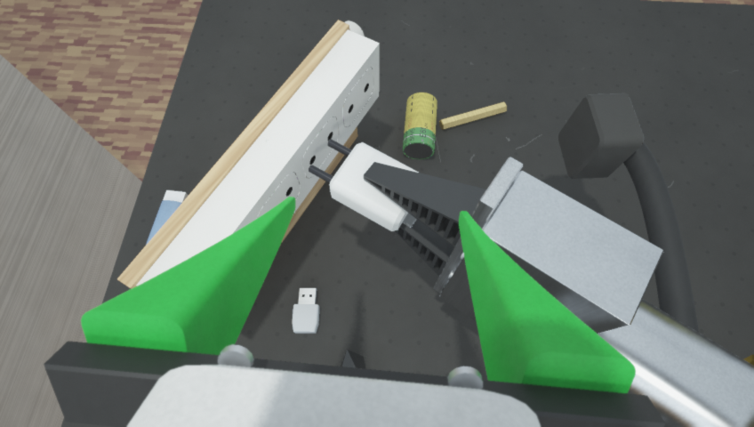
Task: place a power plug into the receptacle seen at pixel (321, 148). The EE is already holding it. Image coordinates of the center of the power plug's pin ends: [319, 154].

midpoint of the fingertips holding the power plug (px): [369, 182]
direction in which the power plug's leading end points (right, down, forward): [-0.86, -0.48, 0.14]
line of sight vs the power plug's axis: 71 degrees

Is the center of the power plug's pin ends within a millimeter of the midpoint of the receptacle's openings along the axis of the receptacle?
no
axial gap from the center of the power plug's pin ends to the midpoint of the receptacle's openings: 7.7 mm
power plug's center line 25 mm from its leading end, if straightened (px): [358, 174]
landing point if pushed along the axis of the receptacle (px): [308, 148]

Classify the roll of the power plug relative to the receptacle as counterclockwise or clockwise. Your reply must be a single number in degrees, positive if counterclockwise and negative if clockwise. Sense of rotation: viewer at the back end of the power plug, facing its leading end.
0

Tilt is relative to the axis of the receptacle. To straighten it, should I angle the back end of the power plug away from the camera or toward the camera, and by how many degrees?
Toward the camera, 3 degrees

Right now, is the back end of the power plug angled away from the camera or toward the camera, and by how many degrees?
Away from the camera, 3 degrees

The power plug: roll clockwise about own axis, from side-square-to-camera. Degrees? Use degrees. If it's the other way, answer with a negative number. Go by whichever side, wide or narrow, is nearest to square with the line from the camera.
24

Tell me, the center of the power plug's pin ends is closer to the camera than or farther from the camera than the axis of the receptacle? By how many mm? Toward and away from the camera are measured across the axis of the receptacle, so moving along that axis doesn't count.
closer, 16.7 mm

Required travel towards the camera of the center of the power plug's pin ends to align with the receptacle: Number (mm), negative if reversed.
-16.7
